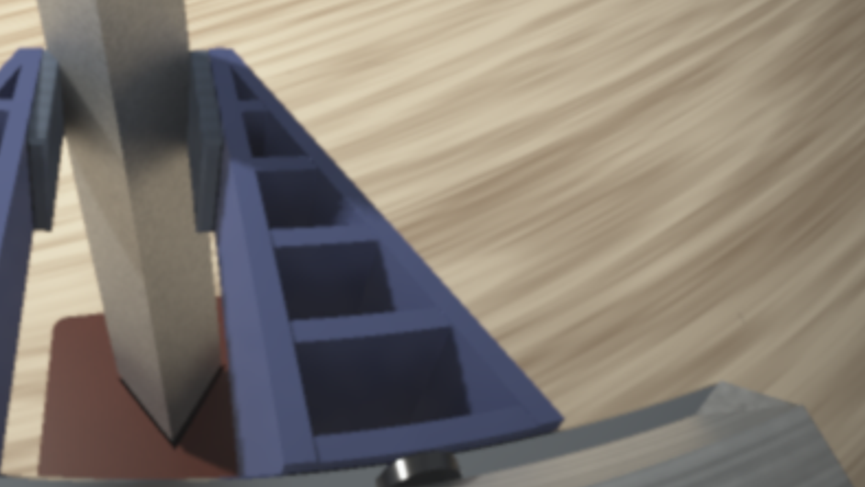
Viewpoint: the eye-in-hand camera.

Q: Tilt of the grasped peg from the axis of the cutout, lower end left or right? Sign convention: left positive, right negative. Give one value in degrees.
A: 4
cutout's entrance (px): [172, 397]
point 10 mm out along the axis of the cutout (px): [163, 366]
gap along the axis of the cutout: 2.0 mm
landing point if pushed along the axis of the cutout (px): [172, 397]
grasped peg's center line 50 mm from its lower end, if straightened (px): [108, 184]
